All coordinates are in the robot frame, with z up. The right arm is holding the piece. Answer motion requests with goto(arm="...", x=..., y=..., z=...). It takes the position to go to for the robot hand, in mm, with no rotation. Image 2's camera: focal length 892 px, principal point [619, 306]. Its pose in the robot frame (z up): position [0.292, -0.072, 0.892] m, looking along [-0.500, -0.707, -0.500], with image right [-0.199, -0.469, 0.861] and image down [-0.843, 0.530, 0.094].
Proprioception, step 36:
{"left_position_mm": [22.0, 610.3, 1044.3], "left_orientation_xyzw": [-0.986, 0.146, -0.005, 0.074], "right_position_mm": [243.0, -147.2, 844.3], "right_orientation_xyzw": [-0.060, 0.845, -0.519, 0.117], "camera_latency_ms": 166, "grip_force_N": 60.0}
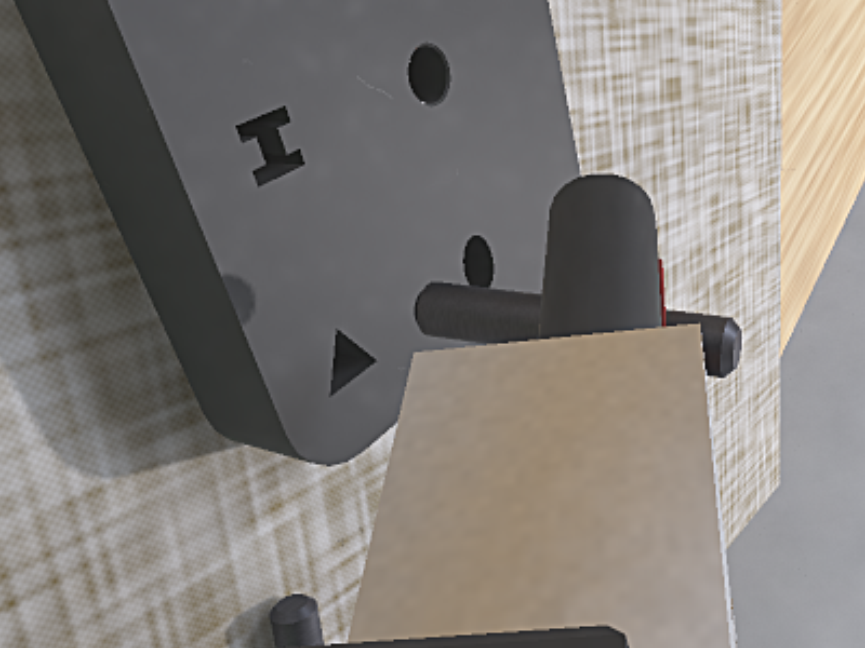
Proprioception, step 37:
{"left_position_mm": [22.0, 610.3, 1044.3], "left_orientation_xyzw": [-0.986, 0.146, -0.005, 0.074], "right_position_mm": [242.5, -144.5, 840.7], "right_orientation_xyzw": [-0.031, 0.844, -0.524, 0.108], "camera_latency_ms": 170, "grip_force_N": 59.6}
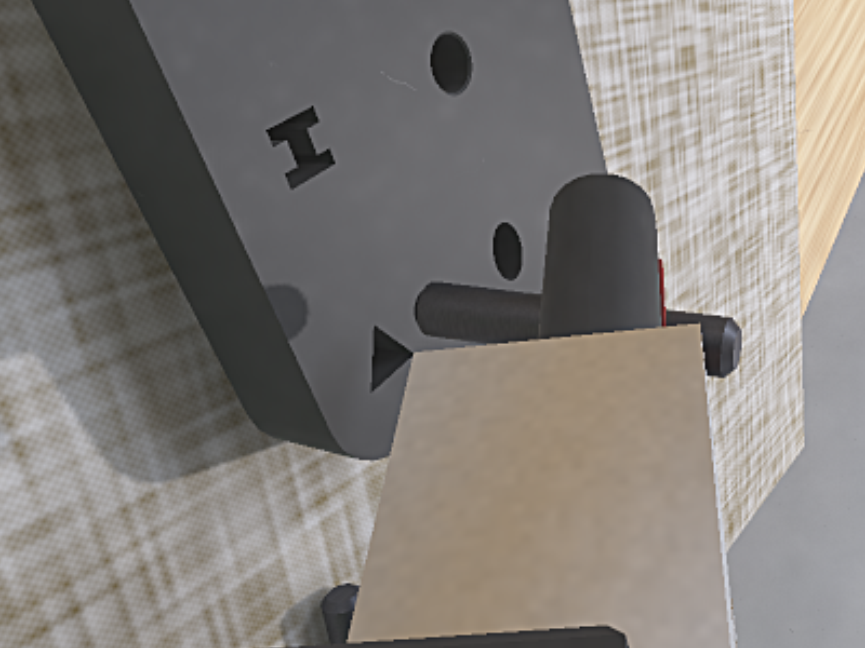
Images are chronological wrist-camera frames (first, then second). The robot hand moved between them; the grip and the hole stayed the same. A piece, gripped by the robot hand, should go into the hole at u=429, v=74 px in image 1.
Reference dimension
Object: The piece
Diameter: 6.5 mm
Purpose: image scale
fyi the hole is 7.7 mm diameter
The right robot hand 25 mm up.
goto(arm="right", x=242.5, y=-144.5, z=865.7)
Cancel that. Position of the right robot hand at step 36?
[243.0, -147.2, 844.3]
